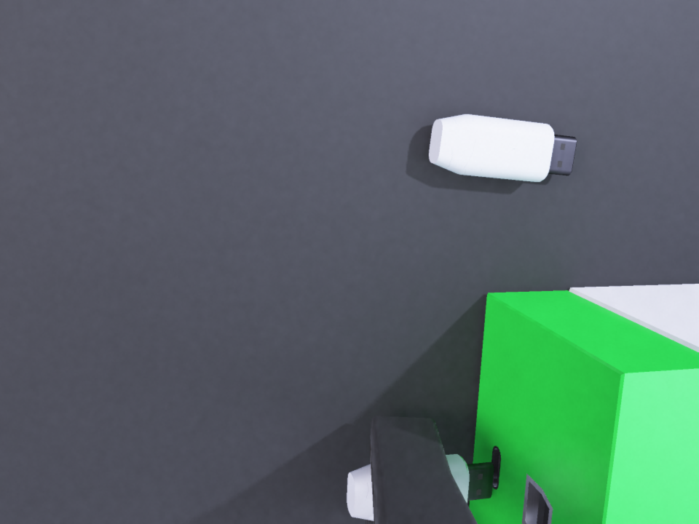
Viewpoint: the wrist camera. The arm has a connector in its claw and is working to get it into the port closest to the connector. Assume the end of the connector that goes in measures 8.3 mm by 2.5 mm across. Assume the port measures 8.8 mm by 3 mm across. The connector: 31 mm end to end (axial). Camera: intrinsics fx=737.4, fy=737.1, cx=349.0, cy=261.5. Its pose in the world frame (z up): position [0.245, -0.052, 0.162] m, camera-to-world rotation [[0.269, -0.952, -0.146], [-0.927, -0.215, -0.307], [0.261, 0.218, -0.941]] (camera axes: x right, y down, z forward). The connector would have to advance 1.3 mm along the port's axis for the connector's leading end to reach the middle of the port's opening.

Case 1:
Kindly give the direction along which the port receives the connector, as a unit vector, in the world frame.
[0.24, -0.97, 0.00]
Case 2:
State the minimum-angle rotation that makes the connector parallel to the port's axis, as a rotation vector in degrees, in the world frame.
[0, 0, 0]
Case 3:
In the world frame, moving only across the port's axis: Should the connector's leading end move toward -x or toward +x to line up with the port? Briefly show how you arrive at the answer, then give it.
Move toward the bottom of the picture ≈ -2.5 mm, along [-0.84, -0.20, 0.51]
Move further from the camera ≈ -0.4 mm, along [-0.49, -0.12, -0.86]
x: -2.5 × -0.84 + -0.4 × -0.49 = 2.3 mm
Final answer: +x
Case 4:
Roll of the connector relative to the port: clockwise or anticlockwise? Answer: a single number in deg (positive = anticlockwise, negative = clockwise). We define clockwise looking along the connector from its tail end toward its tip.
-1
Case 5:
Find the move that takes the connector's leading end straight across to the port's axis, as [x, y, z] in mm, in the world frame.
[2.3, 0.6, -0.9]
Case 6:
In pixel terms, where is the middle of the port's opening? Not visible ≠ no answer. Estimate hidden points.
(495, 467)
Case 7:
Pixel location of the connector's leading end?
(491, 480)
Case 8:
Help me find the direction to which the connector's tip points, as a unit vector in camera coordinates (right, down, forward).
[0.96, -0.02, 0.26]
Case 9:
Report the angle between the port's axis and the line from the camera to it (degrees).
65 deg
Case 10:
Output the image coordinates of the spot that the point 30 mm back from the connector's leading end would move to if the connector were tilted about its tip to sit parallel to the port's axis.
(357, 493)
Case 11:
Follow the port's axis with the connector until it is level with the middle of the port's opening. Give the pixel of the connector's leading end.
(496, 479)
